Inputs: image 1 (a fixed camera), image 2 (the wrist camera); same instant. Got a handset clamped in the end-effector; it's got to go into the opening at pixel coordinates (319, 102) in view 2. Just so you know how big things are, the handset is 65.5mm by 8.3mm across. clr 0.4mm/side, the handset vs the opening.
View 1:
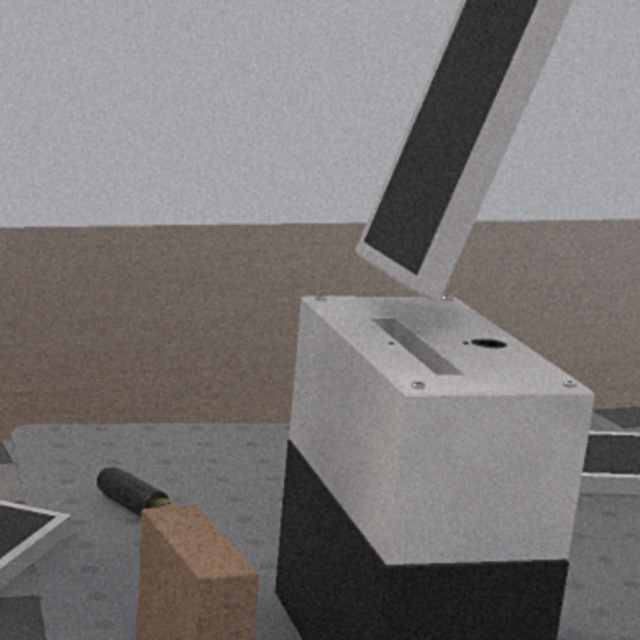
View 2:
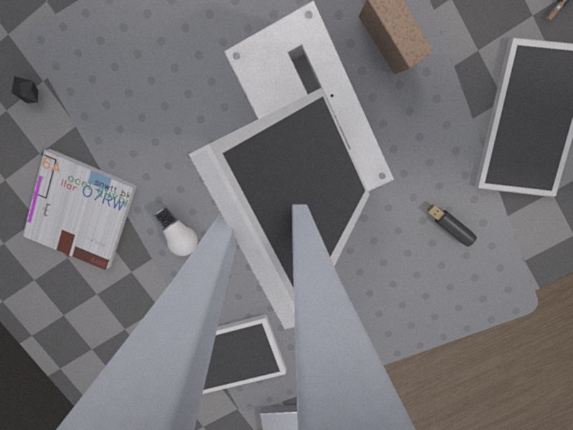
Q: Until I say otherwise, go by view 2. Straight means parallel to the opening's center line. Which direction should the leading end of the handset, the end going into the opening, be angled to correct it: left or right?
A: left
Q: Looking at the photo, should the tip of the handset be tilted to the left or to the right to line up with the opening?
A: To the left.
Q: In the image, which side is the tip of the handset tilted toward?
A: Right
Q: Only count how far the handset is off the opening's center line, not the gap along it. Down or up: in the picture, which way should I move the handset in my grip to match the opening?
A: up
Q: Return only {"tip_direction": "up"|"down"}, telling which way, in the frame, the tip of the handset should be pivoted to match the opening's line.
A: {"tip_direction": "down"}
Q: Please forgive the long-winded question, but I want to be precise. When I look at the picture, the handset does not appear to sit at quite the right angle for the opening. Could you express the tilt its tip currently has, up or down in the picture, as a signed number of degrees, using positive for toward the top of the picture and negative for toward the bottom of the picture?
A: +10°
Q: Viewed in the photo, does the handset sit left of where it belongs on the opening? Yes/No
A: No
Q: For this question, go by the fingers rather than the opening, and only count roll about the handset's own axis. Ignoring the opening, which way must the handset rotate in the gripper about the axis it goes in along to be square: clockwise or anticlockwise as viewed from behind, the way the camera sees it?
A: clockwise
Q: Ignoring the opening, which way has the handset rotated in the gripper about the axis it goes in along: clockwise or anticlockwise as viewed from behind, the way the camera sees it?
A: anticlockwise
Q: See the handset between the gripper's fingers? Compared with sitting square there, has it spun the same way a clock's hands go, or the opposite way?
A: It has spun the opposite way to a clock's hands, by 28°.
